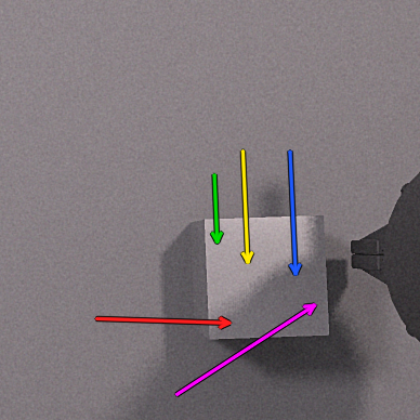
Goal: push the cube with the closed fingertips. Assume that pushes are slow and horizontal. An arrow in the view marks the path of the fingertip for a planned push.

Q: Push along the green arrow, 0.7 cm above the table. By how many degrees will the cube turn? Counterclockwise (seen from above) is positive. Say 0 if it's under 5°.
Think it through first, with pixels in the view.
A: The push goes from (214, 175) to (217, 241).
In the view, it goes mostly down.
The center of mass is at (255, 275). Projected to the push's height, it's at (248, 274).
The push's line passes left of the center of mass.
Pushing down, left of the center of mass, turns it counterclockwise.
Answer: 19
